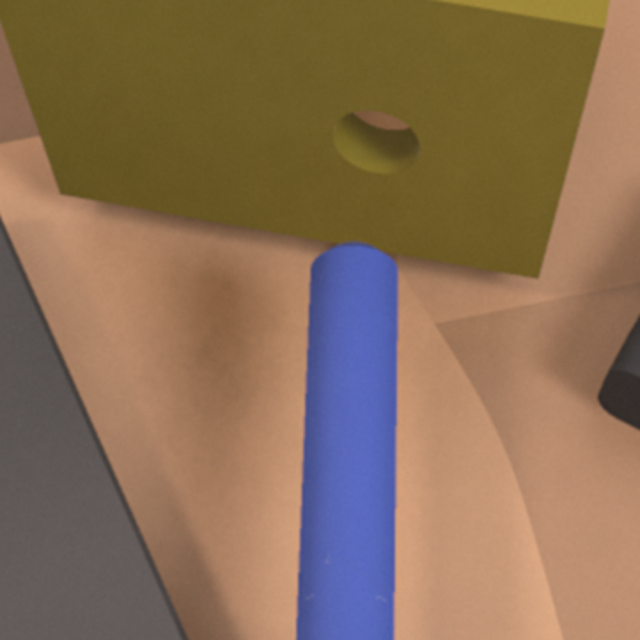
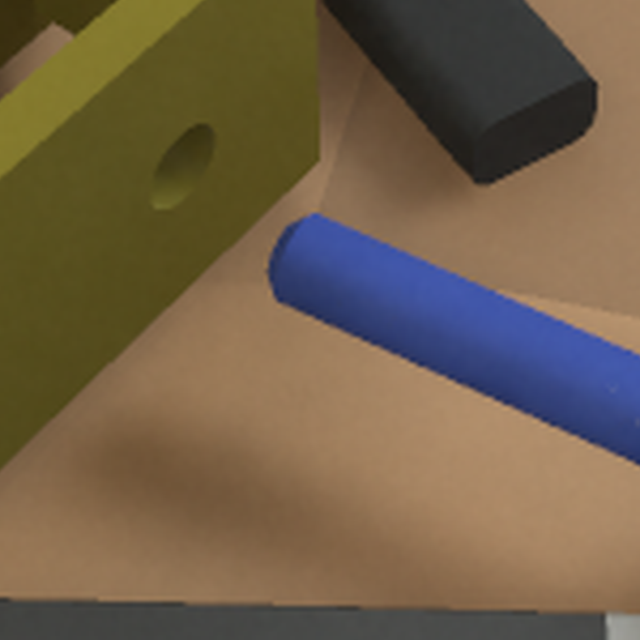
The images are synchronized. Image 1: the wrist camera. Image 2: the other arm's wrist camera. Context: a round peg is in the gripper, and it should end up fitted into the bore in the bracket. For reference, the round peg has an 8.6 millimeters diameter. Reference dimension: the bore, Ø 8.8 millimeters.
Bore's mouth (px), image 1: (376, 143)
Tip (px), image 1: (354, 258)
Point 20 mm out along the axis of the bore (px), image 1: (335, 314)
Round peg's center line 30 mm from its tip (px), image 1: (347, 545)
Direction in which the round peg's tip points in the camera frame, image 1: [0.01, -0.94, 0.34]
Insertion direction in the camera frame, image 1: [0.19, -0.92, 0.35]
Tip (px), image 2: (283, 251)
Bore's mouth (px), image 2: (183, 166)
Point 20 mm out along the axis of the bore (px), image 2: (357, 278)
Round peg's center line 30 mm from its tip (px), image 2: (587, 386)
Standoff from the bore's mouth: 11.4 mm
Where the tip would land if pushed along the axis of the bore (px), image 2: (186, 188)
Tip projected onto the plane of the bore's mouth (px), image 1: (376, 165)
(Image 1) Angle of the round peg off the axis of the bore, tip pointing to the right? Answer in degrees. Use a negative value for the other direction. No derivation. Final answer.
-10
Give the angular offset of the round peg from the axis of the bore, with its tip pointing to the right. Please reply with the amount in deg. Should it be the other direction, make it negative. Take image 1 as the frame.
-10
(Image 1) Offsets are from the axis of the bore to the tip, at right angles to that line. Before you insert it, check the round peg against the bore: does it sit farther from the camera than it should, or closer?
Farther
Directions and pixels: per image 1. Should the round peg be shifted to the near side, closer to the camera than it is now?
Yes
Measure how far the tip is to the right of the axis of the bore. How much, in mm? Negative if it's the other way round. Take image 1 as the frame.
0.5
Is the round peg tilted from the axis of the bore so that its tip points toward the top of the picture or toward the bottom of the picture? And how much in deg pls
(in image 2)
Down, 8 degrees
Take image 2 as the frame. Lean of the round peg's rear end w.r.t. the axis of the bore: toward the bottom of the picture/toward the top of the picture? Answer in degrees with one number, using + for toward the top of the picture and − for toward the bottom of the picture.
8
